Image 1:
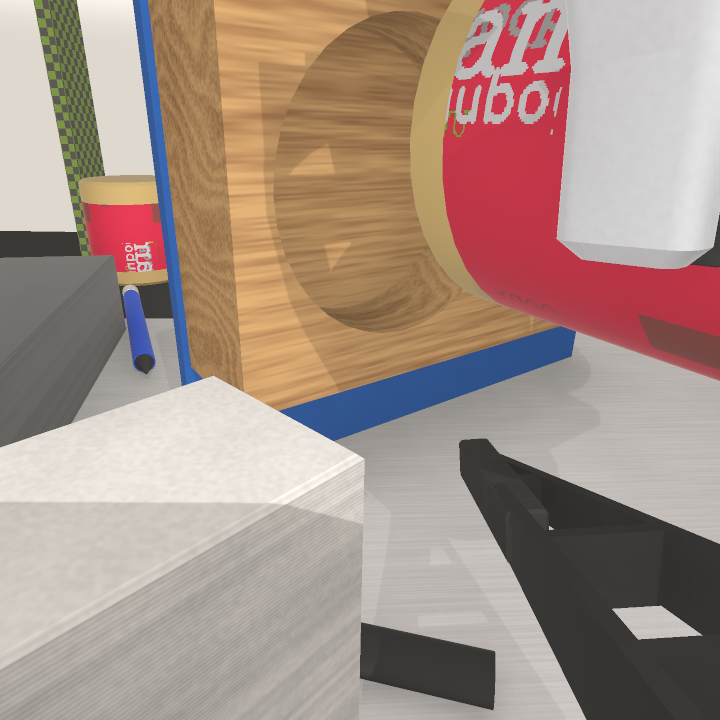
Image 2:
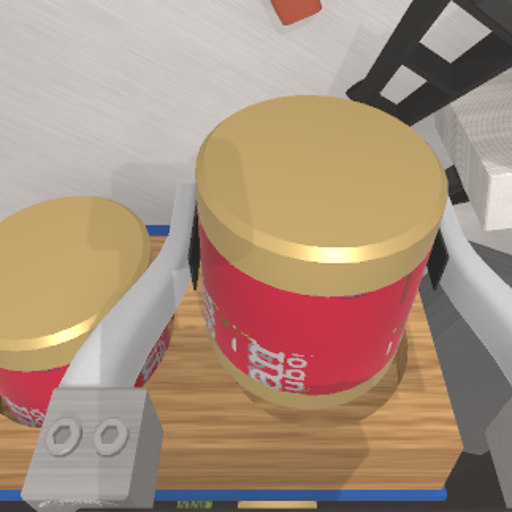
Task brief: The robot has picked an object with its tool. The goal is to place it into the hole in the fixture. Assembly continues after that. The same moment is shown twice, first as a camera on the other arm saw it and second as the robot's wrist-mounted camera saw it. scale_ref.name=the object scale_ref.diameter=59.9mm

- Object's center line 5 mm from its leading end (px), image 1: [554, 140]
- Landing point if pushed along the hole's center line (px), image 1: [432, 136]
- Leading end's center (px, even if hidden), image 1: [532, 139]
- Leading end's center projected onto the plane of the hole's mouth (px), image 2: [298, 358]
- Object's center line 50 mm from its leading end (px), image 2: [316, 196]
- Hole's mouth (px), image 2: [313, 330]

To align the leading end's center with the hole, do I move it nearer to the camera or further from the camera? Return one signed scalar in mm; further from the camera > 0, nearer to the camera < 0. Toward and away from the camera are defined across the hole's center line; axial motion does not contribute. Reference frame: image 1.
-5

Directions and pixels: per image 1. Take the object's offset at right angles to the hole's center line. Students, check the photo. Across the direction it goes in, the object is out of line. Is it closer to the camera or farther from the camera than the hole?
Farther
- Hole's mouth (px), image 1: [409, 188]

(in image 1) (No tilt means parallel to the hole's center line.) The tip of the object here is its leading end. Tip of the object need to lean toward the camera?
Yes

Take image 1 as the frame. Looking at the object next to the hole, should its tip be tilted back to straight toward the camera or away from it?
Its tip should be tilted back toward the camera.
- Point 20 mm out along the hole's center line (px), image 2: [317, 296]
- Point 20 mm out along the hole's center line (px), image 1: [476, 198]
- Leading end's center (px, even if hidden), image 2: [301, 312]

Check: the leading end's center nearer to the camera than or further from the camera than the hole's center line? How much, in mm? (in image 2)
Nearer, 11 mm

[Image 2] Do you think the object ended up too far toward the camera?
Yes
